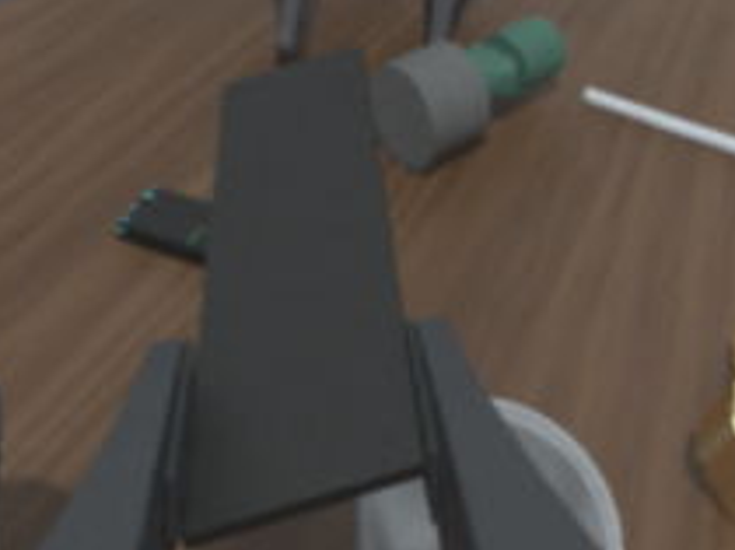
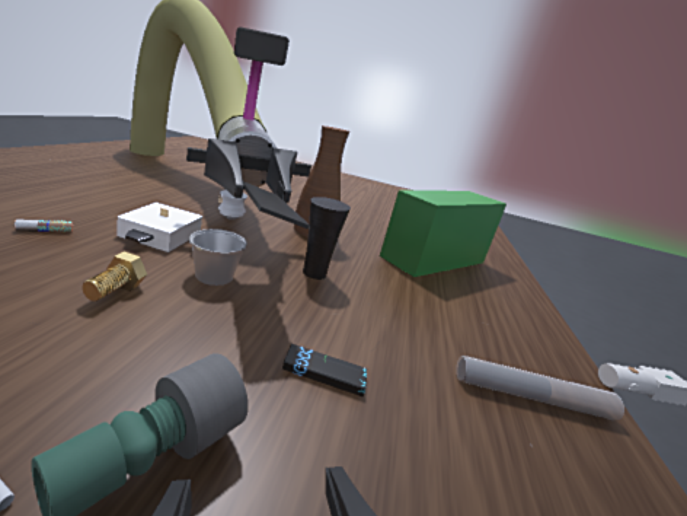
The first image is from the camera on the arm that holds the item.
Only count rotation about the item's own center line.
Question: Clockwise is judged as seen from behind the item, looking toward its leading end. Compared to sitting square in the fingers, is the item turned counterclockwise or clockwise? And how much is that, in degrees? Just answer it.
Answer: Counterclockwise, 15°
